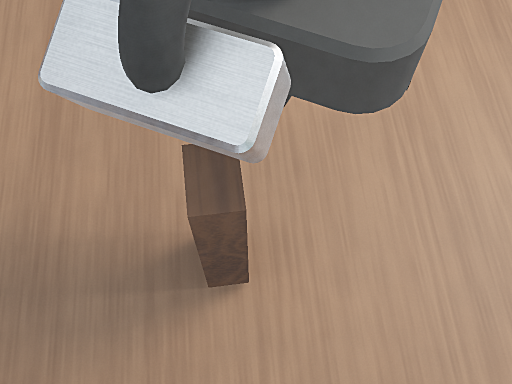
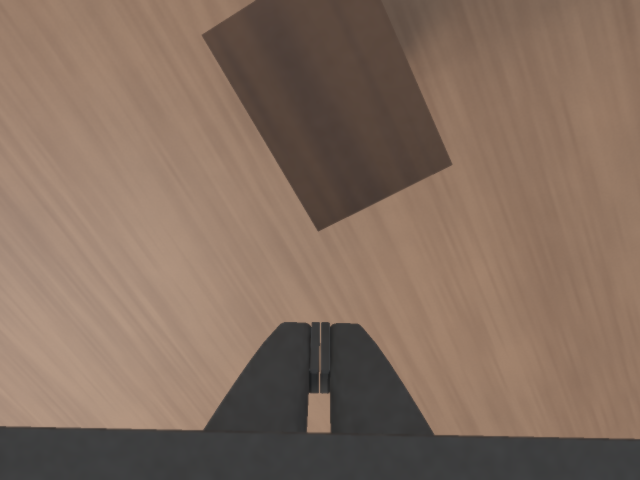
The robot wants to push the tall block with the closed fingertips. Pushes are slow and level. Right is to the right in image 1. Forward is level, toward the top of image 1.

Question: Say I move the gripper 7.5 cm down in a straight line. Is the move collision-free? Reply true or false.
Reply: false
